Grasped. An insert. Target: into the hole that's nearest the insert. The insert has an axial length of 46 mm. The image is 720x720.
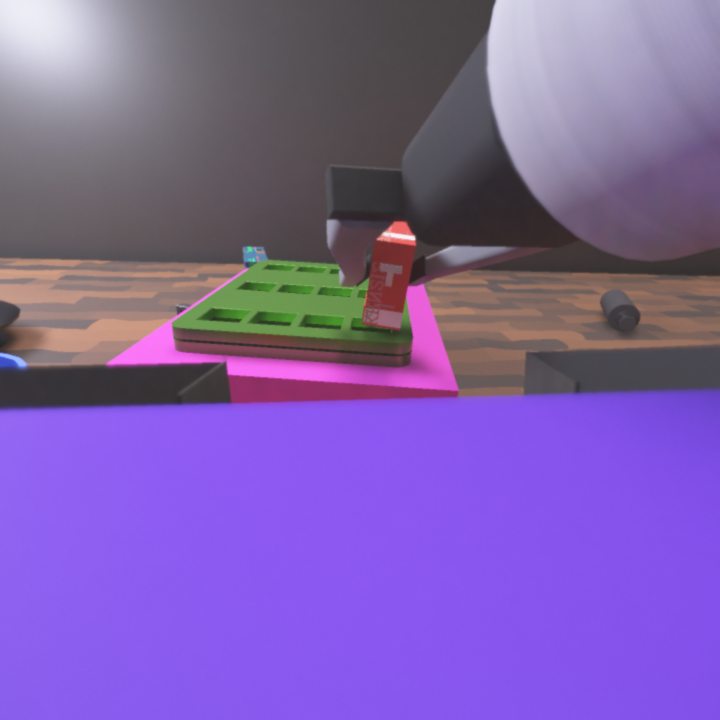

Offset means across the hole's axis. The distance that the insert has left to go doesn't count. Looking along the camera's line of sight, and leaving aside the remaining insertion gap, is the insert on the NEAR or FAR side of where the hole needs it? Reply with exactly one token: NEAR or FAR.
NEAR
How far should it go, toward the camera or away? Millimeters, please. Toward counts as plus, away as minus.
-4.8 mm
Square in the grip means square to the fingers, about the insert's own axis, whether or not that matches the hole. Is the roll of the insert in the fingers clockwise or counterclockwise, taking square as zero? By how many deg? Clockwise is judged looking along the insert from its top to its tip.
clockwise, 19°
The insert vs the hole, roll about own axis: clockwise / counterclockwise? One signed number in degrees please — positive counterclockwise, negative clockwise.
-1
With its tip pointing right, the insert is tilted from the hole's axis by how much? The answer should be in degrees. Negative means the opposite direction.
-5
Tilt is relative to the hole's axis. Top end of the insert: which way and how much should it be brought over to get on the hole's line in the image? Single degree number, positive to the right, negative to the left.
-5°
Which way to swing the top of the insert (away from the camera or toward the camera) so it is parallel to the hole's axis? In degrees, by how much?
away, 4°
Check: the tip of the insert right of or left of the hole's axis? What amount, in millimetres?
right, 4.7 mm
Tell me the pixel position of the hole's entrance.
(371, 324)
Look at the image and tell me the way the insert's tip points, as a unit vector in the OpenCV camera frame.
[-0.13, 0.87, 0.47]
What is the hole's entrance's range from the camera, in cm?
22.2 cm
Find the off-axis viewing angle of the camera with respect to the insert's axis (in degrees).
67°
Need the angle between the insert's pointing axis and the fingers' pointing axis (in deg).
60°
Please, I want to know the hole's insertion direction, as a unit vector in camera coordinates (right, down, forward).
[-0.05, 0.91, 0.41]
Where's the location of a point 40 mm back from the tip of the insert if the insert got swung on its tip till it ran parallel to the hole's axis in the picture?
(387, 240)
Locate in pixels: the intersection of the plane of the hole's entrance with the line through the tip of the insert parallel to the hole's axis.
(380, 328)
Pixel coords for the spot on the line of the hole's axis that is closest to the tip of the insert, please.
(372, 316)
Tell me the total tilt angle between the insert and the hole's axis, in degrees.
6°
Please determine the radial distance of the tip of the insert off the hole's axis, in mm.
6.8 mm
